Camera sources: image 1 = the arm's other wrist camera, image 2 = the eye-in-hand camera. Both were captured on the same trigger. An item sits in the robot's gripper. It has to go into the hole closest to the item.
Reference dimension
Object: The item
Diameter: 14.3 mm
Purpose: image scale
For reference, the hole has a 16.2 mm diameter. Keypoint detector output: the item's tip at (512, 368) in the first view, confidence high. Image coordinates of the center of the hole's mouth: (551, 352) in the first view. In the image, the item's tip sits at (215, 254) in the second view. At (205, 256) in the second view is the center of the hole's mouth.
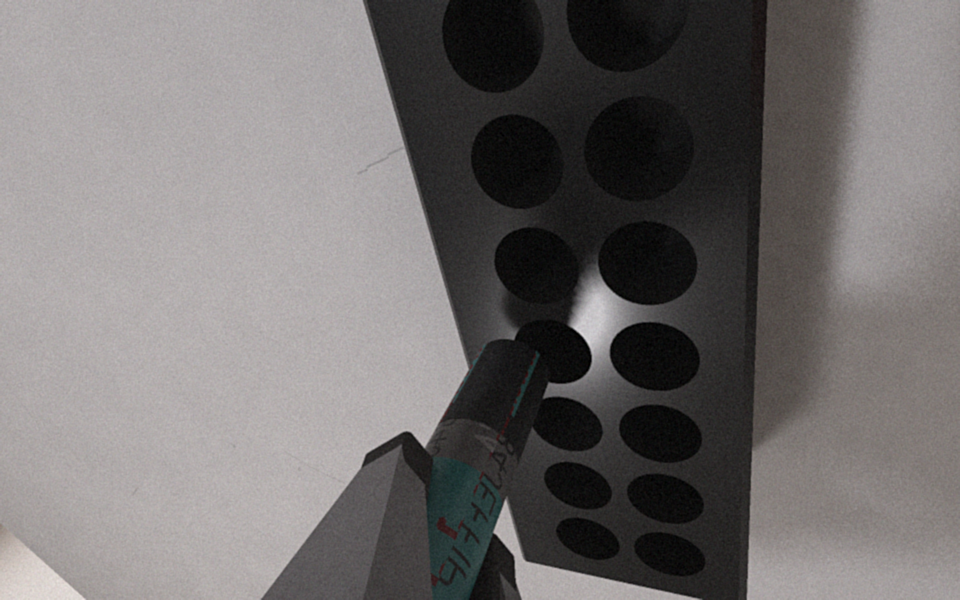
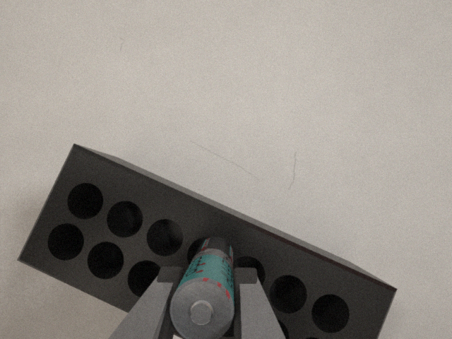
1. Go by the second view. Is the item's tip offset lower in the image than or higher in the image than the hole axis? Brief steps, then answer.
Tip at (215, 254), hole at (205, 256)
Gap along the axis ≈ 9.6 mm
Pushed straight in, it lands at (216, 249)
Its miss has a component of 6.6 px toward the top of the picture
Scale that way ≈ 2.33 px/mm
Offset = 6.6 / 2.33 = 2.8 mm
Final answer: Higher
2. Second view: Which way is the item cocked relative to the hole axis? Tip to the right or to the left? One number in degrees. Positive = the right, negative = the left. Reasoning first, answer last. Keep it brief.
Tip at (215, 254)
50 mm back along its center line: (201, 311)
If it were straight, that would be at (202, 305)
The difference has a component of 0.8 px to the left
At about 4.54 px/mm, that's 0.8 / 4.54 = 0.2 mm
Its rear end leans asin(0.2 / 50) = 0° that way
Final answer: 0
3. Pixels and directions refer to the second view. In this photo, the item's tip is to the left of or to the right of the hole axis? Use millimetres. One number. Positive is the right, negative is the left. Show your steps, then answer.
Tip at (215, 254), hole at (205, 256)
Gap along the axis ≈ 9.6 mm
Pushed straight in, it lands at (216, 249)
Its miss has a component of 11.1 px to the right
Scale that way ≈ 2.29 px/mm
Offset = 11.1 / 2.29 = 4.8 mm
Final answer: 4.8
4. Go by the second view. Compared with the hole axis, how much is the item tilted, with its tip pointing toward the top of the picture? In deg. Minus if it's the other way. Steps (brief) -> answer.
Tip at (215, 254)
50 mm back along its center line: (201, 311)
If it were straight, that would be at (202, 305)
The difference has a component of 5.9 px toward the bottom of the picture
At about 4.69 px/mm, that's 5.9 / 4.69 = 1.3 mm
Its rear end leans asin(1.3 / 50) = 1° that way, so its tip points toward the top of the picture
Final answer: 1
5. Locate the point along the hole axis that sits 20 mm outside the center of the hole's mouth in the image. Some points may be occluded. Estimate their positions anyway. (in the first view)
(522, 422)
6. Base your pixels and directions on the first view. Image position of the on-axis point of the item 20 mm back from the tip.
(476, 446)
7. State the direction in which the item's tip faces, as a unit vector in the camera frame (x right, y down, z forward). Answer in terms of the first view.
[0.34, -0.52, 0.78]
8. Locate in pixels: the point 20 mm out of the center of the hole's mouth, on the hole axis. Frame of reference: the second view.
(200, 268)
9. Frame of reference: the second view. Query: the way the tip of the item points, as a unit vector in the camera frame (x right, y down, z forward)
[0.02, 0.05, 1.00]
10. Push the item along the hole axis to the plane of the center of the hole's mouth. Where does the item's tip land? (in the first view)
(527, 338)
